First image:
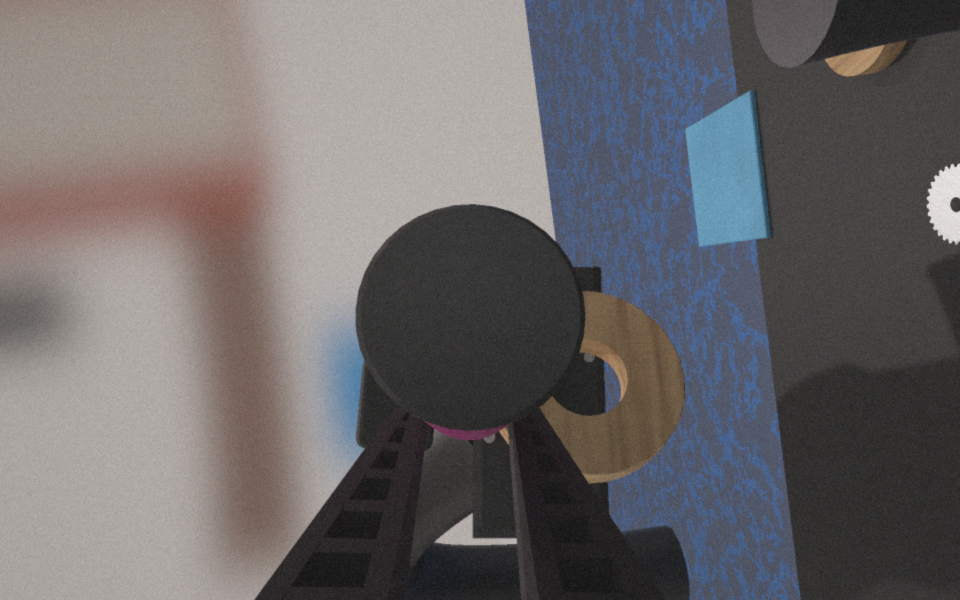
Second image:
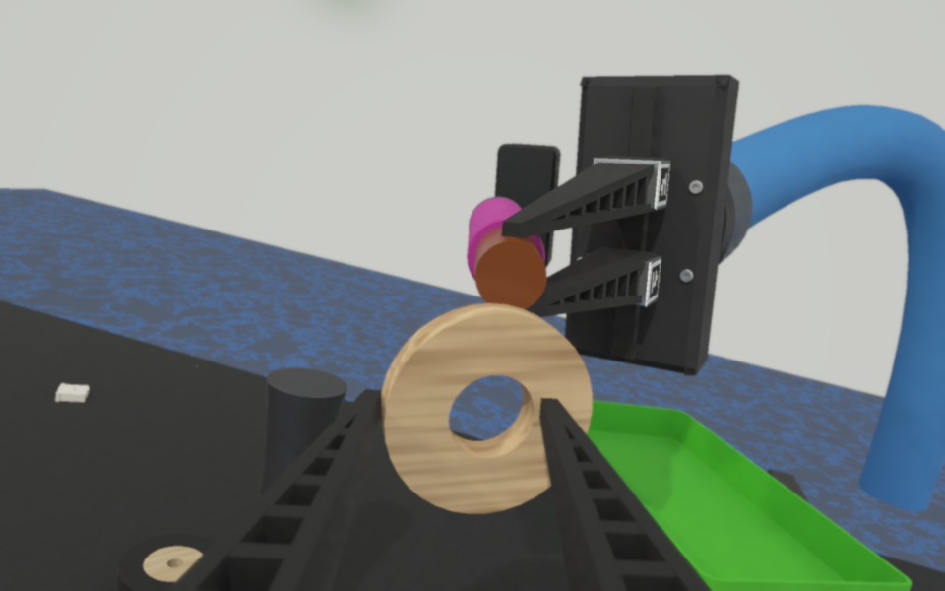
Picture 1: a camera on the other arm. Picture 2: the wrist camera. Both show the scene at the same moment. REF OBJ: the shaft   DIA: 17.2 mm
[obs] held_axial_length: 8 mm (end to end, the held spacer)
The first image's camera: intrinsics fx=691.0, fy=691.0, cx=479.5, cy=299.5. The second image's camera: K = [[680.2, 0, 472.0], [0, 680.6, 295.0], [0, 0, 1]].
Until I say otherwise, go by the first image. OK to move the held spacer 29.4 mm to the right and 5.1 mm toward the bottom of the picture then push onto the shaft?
Not yet. That move goes the wrong way. Tilt the held spacer's rear end 15° toward the top of the picture, pivoting on its leading end. Move the held spacer 29.4 mm to the left and 5.1 mm toward the bottom of the picture. Then slide it straight on.
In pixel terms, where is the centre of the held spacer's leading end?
(586, 376)
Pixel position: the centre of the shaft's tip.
(468, 394)
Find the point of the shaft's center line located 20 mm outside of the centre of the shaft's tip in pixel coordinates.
(468, 401)
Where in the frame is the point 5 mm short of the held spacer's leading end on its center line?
(583, 383)
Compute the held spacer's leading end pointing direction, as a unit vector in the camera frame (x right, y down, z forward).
[0.00, -0.46, -0.89]
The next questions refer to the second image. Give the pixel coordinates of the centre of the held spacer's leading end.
(482, 402)
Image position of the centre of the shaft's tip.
(511, 277)
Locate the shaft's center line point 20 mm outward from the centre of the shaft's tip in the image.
(515, 295)
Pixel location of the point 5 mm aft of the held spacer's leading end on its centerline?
(488, 410)
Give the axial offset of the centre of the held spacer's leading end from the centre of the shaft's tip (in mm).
7.0 mm
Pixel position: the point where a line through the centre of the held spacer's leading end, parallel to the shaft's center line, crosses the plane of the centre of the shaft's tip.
(482, 391)
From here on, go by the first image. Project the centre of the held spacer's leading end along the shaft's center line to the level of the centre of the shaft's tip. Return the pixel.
(591, 373)
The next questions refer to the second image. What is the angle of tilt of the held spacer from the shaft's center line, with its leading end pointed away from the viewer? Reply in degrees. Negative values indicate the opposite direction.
-4
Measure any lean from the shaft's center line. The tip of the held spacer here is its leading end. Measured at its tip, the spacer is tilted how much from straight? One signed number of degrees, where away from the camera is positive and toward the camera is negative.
-4°
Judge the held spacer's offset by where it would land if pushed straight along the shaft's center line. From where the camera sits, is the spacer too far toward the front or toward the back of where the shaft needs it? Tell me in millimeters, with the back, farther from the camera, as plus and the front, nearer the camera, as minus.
+28.1 mm
